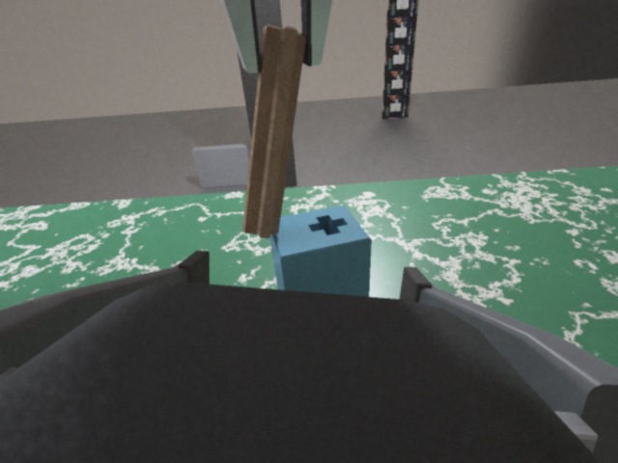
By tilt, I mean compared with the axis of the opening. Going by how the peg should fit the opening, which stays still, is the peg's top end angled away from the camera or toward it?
The top end is angled 12.9 degrees away from the camera.

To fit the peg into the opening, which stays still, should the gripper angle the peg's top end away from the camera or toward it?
Angle the top end 12.9 degrees toward the camera.

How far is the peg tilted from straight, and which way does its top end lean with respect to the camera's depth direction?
12.9 degrees, top end away from the camera

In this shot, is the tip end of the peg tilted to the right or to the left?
It's tilted to the left.

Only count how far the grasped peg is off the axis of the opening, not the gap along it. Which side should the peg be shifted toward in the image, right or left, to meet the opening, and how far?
Right, 39.7 mm

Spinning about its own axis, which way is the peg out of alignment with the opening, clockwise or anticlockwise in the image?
It's out anticlockwise.

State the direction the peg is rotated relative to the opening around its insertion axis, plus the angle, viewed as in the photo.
counterclockwise, 6.4°

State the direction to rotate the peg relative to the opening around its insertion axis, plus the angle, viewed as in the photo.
clockwise, 6.4°

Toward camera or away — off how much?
6.5 mm toward the camera.

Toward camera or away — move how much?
6.5 mm away from the camera.

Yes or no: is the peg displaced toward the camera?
Yes
